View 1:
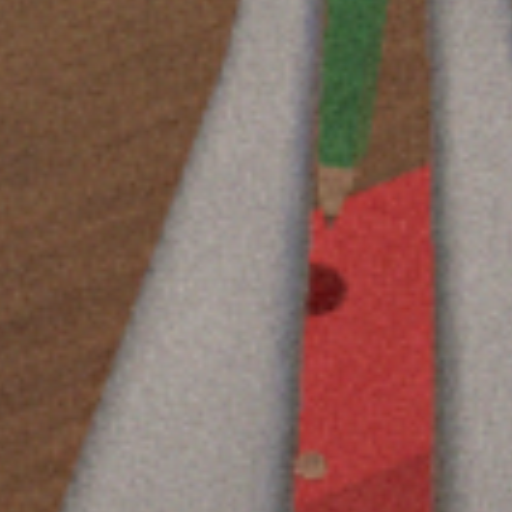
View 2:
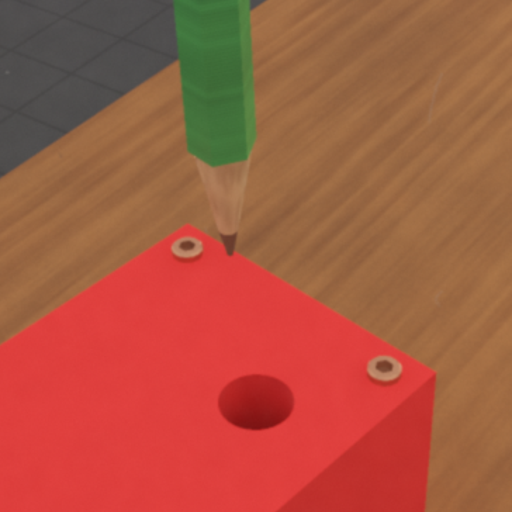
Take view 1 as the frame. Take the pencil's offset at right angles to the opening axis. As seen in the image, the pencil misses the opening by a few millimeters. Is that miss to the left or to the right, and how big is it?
To the right, 2 mm
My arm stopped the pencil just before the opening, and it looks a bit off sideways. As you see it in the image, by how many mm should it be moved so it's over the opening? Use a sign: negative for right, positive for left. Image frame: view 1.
+2 mm
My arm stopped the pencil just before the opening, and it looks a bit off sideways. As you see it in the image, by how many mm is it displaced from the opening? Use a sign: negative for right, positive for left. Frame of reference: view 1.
-2 mm
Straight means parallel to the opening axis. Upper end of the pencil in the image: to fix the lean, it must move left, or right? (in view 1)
left
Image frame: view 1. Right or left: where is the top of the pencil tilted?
right
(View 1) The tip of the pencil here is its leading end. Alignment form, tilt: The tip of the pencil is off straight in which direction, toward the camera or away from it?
The tip is off straight by 4° toward the camera.
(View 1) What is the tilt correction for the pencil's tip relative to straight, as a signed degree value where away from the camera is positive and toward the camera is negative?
+4°
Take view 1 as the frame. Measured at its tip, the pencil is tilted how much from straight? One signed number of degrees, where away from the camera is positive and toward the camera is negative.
-4°
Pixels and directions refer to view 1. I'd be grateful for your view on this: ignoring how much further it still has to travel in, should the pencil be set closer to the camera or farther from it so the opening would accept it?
farther
